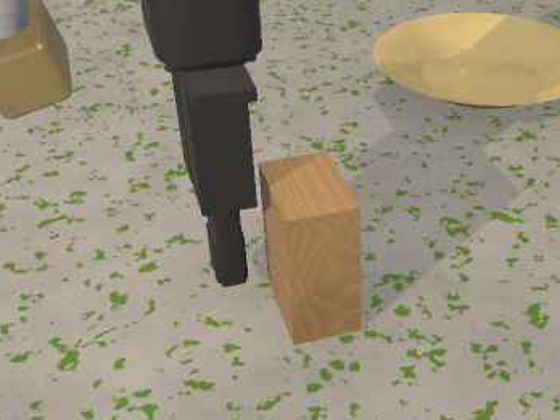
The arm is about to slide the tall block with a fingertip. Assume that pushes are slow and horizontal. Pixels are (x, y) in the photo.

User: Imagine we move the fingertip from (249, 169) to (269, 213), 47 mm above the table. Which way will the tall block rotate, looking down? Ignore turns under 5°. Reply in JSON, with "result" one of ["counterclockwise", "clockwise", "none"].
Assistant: {"result": "counterclockwise"}
